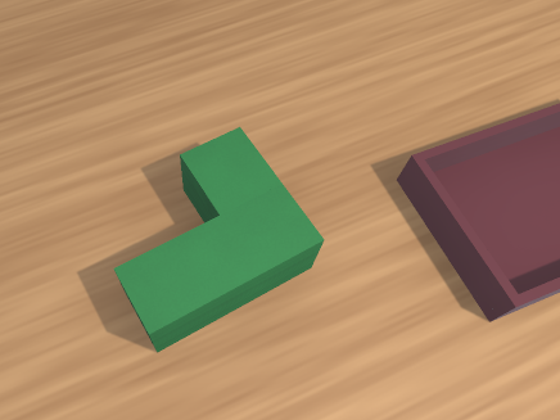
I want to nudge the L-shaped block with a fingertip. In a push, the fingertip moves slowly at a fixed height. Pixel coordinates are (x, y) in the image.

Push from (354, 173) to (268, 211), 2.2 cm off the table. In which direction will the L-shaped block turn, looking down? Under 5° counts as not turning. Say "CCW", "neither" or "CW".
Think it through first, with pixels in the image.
In the image, it goes mostly left.
The center of mass is at (223, 242). Projected to the push's height, it's at (223, 231).
The push's line passes through the center of mass.
Pushing left, through the center of mass, slides it with almost no turn.
Answer: neither
